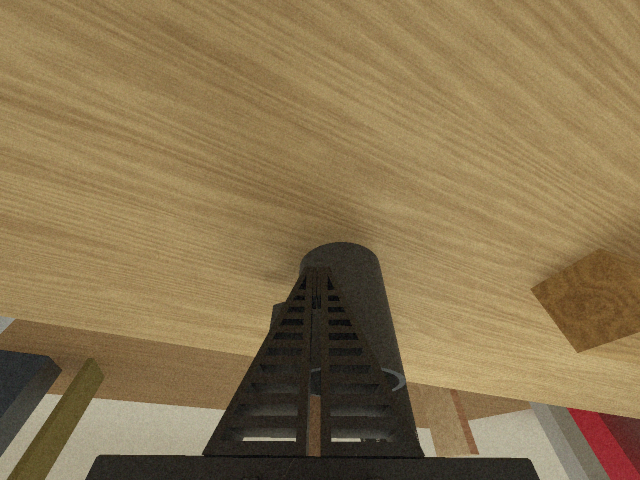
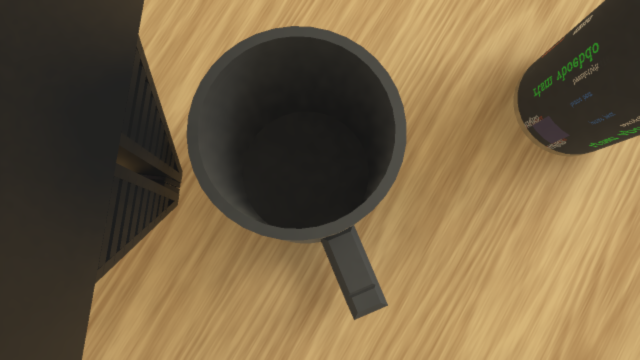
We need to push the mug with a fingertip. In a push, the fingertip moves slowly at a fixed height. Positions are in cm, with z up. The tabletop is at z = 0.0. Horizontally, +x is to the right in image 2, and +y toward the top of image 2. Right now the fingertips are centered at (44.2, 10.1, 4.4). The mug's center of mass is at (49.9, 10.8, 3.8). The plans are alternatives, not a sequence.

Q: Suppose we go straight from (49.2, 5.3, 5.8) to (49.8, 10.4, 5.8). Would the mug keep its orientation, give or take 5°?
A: Yes

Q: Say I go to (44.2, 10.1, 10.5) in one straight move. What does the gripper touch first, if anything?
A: Nothing

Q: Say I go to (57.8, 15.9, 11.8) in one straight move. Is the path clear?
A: No

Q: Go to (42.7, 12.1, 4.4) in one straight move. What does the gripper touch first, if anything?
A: Nothing

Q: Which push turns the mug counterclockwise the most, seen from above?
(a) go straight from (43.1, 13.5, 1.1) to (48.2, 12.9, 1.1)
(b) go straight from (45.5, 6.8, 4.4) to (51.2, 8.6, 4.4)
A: (b)
